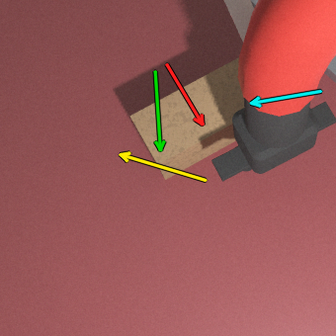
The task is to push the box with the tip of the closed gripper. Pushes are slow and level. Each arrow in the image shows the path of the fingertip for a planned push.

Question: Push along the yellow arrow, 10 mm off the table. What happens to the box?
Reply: It slides, and turns clockwise by about 30° (seen from above).
